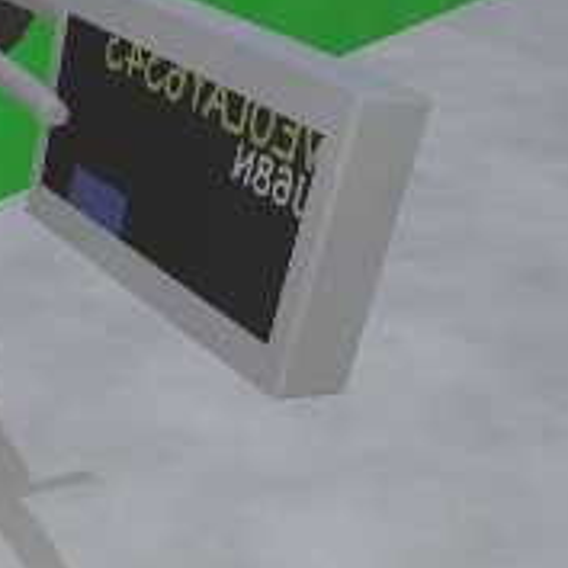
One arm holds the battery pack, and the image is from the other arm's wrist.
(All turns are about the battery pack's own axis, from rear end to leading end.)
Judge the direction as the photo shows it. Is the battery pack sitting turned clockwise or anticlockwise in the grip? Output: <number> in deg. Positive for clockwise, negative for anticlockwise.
6.1

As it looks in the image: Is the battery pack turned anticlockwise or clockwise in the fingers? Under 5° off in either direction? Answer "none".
Clockwise
